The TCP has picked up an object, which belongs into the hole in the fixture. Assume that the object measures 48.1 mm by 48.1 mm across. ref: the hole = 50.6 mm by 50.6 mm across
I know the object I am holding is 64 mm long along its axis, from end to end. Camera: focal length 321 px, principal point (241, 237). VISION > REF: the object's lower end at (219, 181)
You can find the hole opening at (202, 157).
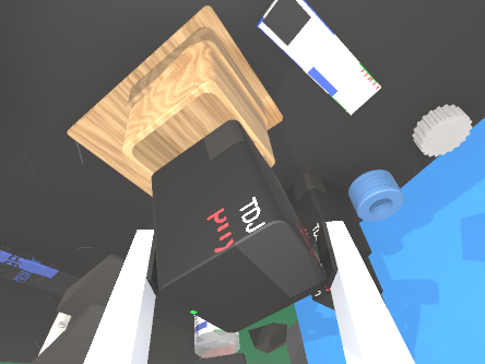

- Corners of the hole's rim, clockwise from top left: (126, 151), (210, 87), (271, 163), (196, 207)
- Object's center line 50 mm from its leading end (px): (242, 258)
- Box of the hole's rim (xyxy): [126, 87, 271, 207]
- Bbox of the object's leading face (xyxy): [148, 116, 281, 230]
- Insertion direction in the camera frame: [-0.11, -0.78, 0.62]
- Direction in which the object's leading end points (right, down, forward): [-0.22, -0.71, 0.67]
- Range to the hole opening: 16.5 cm
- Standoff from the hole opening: 12 mm
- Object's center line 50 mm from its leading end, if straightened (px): (227, 267)
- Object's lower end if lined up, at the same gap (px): (203, 173)
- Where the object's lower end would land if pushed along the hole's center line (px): (217, 165)
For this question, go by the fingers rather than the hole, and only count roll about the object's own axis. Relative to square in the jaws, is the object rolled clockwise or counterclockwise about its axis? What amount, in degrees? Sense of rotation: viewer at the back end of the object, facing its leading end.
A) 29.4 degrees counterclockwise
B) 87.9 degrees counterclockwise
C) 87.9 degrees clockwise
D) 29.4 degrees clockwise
A
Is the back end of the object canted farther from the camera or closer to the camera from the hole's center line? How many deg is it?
Closer, 4.7 degrees
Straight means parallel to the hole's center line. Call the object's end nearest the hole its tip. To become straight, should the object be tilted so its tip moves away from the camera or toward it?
It should be tilted so its tip moves toward the camera.
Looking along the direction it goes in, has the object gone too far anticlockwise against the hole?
No
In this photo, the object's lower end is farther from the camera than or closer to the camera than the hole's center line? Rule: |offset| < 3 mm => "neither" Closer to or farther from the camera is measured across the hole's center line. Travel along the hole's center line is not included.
Farther
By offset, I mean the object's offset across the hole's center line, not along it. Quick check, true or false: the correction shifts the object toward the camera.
True
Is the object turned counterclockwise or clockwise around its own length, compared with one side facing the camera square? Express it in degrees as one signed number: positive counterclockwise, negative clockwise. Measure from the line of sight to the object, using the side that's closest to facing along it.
+20.3
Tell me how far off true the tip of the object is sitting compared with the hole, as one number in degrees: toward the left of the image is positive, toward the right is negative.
6.8°
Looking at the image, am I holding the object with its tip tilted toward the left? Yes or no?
Yes
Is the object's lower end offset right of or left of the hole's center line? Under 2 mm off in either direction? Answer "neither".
Right
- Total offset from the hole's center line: 9 mm
